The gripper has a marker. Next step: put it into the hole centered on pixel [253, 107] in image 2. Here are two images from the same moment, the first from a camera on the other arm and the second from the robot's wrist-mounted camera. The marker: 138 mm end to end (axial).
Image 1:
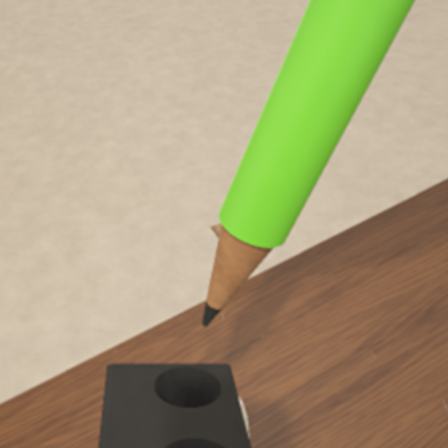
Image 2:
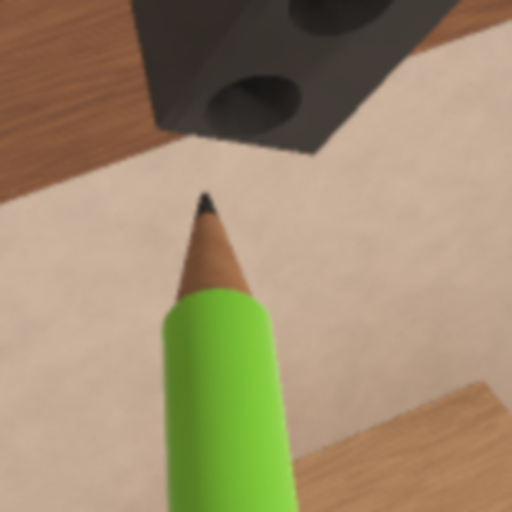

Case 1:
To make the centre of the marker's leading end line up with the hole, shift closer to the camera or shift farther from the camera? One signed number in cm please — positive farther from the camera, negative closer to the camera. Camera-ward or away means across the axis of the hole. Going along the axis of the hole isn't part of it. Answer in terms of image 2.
-0.80
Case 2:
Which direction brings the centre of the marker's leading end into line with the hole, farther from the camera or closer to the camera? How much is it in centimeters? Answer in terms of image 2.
0.80 cm closer
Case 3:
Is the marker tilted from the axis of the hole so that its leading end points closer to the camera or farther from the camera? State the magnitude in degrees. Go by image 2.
20 degrees farther
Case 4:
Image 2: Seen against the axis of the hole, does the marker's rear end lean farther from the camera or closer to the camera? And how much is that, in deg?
20 degrees closer
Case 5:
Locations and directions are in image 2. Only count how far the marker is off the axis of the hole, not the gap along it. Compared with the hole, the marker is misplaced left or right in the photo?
Left
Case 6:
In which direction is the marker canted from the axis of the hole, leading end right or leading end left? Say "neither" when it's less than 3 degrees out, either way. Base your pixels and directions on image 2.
right
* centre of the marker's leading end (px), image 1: (204, 324)
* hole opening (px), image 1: (187, 386)
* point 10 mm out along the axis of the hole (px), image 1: (188, 357)
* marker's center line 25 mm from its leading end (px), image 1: (234, 261)
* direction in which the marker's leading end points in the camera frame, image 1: [-0.27, 0.75, 0.61]
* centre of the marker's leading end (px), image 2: (204, 195)
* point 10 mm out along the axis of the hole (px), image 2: (264, 147)
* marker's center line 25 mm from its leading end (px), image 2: (212, 280)
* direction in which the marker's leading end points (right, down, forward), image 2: [-0.02, -0.62, 0.78]
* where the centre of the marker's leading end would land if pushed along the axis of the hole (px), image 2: (193, 145)
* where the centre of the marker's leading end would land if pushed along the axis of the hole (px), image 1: (202, 358)
